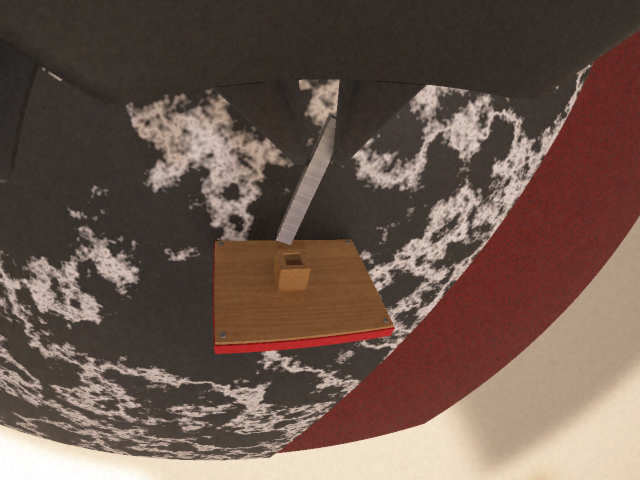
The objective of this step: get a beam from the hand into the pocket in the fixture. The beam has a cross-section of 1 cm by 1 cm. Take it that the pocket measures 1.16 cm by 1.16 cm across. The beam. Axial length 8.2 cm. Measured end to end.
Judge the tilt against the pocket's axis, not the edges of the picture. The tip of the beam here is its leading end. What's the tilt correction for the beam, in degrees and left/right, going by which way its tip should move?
13° right
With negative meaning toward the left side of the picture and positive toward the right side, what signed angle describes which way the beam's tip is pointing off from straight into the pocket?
-13°
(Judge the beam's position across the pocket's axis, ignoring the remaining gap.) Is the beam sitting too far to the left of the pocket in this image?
Yes
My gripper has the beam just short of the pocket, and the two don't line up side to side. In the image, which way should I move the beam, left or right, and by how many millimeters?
Right, 8.2 mm
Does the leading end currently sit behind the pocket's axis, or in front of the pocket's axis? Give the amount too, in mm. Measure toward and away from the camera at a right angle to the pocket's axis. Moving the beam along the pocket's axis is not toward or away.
in front, 10.9 mm
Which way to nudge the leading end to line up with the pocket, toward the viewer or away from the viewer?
away
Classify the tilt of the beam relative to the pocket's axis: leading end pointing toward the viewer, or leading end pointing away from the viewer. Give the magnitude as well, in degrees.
toward, 3 degrees
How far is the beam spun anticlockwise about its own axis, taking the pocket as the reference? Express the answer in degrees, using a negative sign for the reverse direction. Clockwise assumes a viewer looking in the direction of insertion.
-14
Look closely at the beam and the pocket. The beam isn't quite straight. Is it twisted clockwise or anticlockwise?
clockwise
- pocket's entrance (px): (293, 258)
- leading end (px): (284, 238)
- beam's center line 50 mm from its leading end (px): (314, 170)
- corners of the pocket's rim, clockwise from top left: (284, 253), (299, 253), (302, 264), (286, 264)
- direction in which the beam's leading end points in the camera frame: [-0.40, 0.76, 0.52]
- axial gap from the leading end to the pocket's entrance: 25.8 mm
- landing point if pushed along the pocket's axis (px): (280, 267)
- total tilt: 13 degrees
